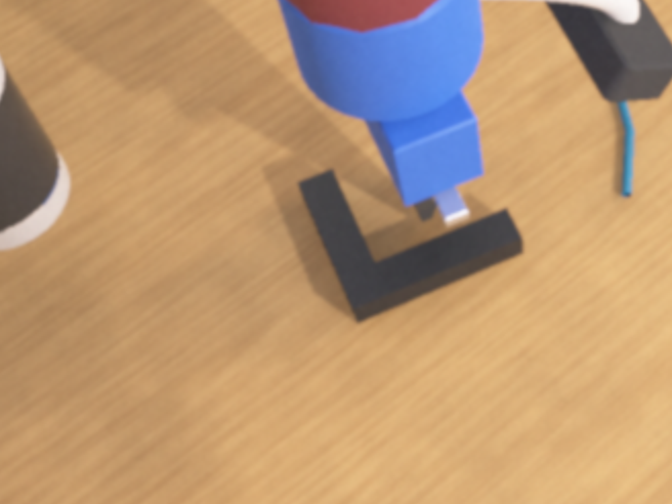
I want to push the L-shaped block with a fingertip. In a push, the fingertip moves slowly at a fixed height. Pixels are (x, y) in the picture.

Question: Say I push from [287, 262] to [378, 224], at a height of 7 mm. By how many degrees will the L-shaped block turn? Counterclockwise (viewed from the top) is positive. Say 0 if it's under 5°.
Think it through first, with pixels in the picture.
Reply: In the picture, it goes mostly right.
The center of mass is at [394, 250].
The push's line passes above the center of mass.
Pushing right, above the center of mass, turns it clockwise.
Answer: -15
